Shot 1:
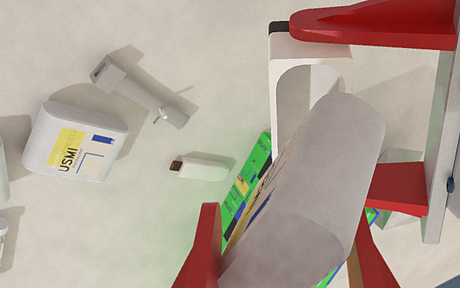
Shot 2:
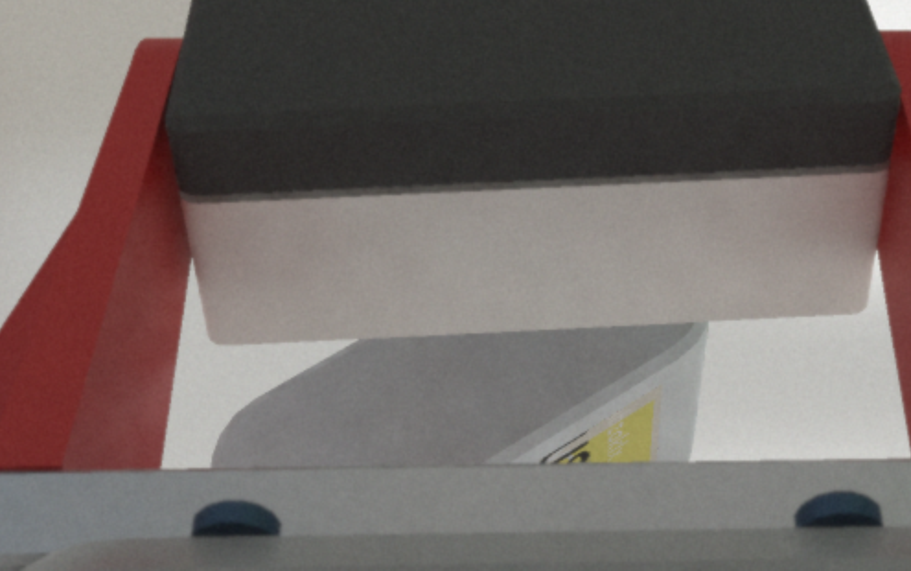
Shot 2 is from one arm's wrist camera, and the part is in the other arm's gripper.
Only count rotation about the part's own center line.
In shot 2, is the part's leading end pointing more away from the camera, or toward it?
toward

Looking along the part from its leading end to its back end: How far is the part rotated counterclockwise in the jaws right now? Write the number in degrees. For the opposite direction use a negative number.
28

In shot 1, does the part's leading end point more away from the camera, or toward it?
away

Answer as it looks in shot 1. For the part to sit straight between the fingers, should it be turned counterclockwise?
yes
